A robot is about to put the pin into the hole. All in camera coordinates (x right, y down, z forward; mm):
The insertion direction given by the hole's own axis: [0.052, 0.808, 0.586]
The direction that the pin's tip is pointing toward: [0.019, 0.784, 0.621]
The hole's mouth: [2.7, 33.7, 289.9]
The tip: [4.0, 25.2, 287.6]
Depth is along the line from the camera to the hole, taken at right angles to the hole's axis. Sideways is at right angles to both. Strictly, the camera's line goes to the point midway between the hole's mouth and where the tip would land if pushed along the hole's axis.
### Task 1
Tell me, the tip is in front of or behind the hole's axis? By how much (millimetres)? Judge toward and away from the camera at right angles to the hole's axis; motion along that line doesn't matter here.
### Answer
behind, 3 mm

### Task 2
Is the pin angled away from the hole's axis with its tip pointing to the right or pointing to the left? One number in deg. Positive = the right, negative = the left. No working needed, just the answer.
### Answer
-2

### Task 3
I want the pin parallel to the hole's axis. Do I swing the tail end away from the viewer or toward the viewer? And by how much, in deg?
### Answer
away, 3°

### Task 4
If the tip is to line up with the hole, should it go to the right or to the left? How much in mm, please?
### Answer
left, 2 mm
